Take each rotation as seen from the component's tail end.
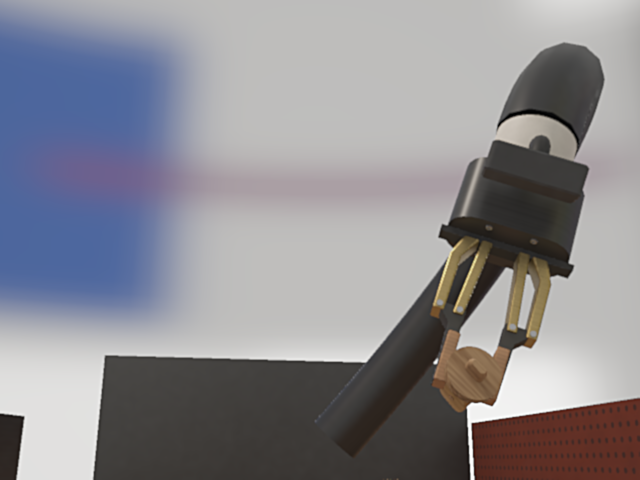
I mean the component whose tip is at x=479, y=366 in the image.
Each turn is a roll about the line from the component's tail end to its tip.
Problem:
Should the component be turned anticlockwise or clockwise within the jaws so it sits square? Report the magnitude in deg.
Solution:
31° clockwise

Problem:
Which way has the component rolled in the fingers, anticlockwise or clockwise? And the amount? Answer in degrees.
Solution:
31° anticlockwise

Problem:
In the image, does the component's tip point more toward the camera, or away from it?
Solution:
toward
